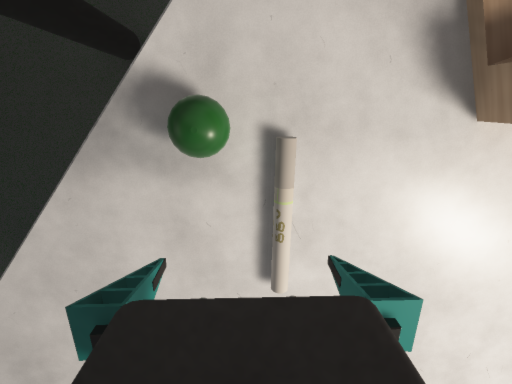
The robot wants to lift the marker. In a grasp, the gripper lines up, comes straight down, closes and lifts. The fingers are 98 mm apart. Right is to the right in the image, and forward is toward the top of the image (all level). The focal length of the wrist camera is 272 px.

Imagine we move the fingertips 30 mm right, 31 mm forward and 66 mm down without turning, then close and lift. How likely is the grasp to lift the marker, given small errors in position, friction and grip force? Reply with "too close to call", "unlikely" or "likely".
too close to call

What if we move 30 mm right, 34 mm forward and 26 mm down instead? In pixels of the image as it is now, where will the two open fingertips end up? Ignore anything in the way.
[218, 194] and [364, 192]

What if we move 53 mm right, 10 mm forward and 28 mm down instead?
[252, 225] and [391, 223]

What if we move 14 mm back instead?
[168, 282] and [325, 279]

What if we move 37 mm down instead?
[180, 233] and [313, 232]
